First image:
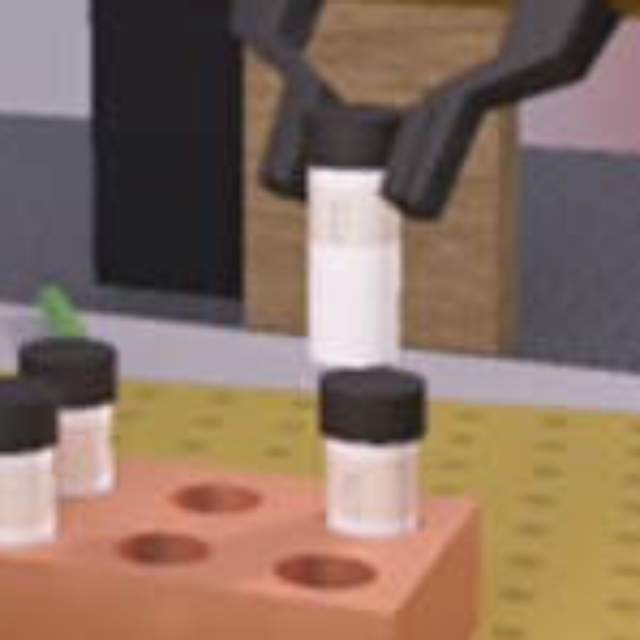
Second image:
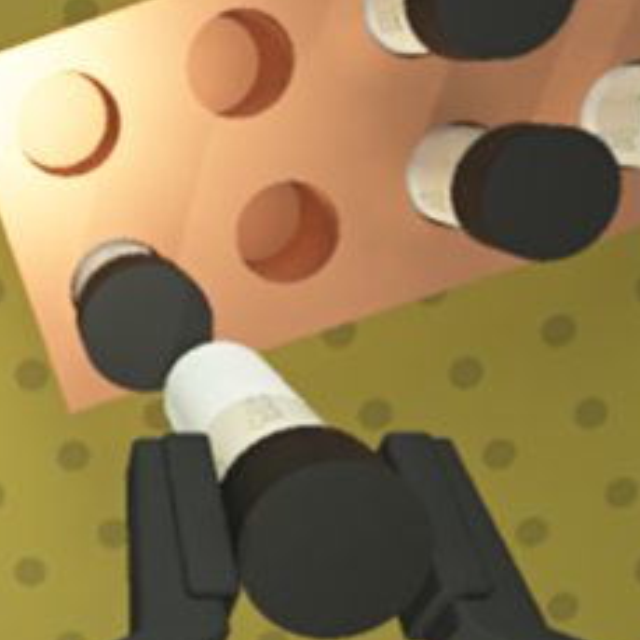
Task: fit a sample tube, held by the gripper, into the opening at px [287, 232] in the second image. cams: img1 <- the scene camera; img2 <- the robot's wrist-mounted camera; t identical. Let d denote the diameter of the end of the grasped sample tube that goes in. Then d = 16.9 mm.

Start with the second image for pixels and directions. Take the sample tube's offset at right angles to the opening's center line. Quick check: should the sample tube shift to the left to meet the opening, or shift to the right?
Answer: It should shift to the right.

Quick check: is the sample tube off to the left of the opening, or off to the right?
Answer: It's off to the left.

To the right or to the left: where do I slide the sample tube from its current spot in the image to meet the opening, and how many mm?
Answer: To the right, 18 mm

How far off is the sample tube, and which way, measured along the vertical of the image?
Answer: 21 mm toward the bottom
